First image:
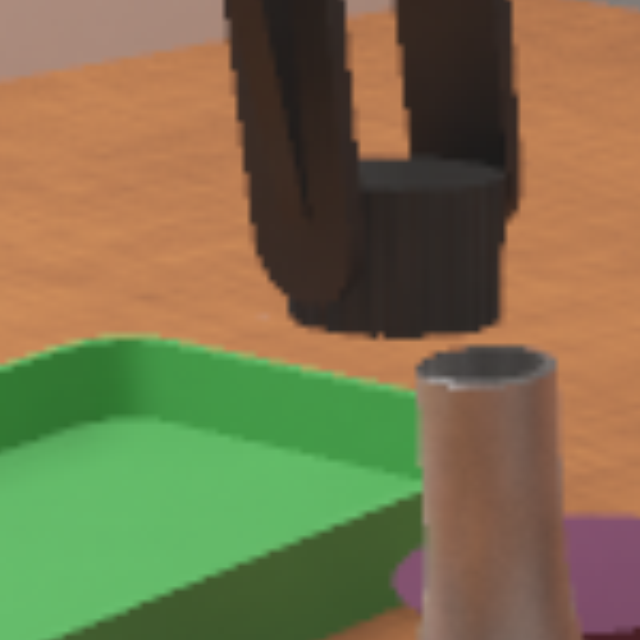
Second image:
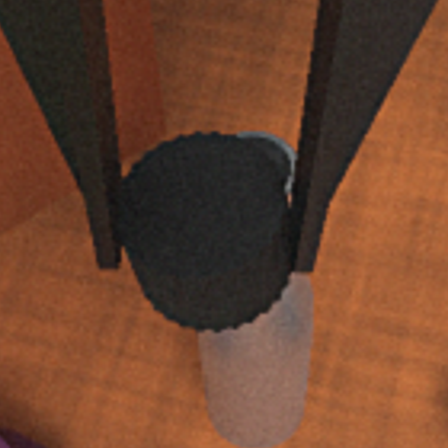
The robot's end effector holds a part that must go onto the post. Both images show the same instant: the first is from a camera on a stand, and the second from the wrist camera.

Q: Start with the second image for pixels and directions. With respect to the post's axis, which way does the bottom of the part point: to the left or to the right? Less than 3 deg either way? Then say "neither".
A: Right
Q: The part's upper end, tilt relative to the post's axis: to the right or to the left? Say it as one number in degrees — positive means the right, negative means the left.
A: -5.6
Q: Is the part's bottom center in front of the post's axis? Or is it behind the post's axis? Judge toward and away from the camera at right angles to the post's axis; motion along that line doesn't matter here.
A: In front
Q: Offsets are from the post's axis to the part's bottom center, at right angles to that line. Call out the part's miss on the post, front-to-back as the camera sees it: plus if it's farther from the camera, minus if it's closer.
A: -14.7 mm
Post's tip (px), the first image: (486, 363)
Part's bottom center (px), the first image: (395, 316)
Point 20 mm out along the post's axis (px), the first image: (475, 148)
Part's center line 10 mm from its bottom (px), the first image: (396, 211)
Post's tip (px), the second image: (252, 167)
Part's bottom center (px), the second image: (215, 260)
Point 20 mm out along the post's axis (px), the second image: (251, 69)
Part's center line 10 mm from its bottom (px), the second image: (203, 218)
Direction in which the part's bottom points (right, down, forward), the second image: [0.14, 0.49, 0.86]
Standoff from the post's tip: 0.11 cm
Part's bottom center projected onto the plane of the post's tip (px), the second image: (215, 264)
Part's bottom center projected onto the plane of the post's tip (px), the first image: (396, 328)
